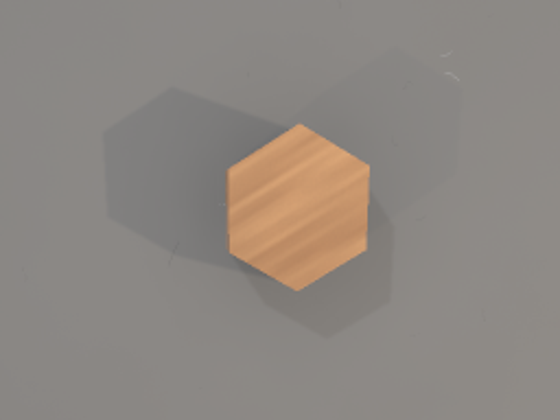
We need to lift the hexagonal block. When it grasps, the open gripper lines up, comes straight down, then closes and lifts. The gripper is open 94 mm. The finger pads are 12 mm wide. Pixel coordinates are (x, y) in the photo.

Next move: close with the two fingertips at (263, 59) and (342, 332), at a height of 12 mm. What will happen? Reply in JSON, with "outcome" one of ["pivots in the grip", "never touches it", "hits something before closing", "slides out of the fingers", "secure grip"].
{"outcome": "secure grip"}
